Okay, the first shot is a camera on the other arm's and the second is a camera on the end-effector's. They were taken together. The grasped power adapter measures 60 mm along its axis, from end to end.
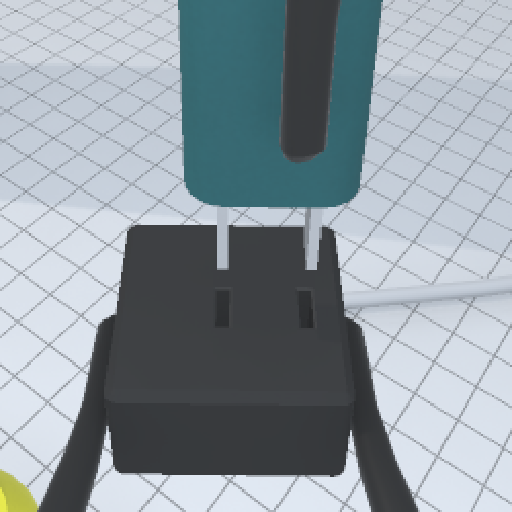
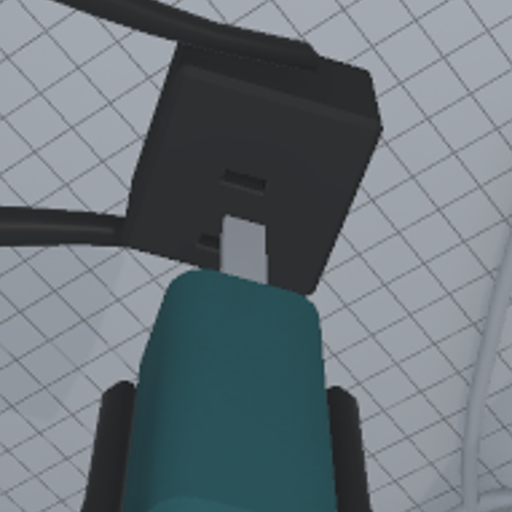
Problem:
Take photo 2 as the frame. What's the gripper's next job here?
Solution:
It's lined up and straight, so guide it straight in.

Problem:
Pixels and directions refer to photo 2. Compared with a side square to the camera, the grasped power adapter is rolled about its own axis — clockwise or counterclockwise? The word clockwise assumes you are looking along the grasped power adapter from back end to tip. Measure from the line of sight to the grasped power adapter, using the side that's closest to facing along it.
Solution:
Clockwise

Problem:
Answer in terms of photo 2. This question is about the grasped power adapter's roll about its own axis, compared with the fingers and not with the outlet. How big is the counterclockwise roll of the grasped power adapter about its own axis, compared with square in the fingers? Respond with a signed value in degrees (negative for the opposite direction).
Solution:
-17
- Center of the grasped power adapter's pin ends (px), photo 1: (266,255)
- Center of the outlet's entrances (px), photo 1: (264,306)
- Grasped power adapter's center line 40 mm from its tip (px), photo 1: (276,23)
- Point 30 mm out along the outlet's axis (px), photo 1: (270,158)
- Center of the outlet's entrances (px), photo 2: (232,214)
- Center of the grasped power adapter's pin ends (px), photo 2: (230,256)
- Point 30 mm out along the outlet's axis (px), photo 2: (228,338)
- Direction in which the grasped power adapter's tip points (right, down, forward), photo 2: [0.02, -0.37, 0.93]
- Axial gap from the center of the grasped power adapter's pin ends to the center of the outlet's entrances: 11.4 mm
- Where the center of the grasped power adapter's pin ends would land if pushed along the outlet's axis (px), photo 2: (232,214)
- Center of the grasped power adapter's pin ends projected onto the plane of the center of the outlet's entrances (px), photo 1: (264,306)
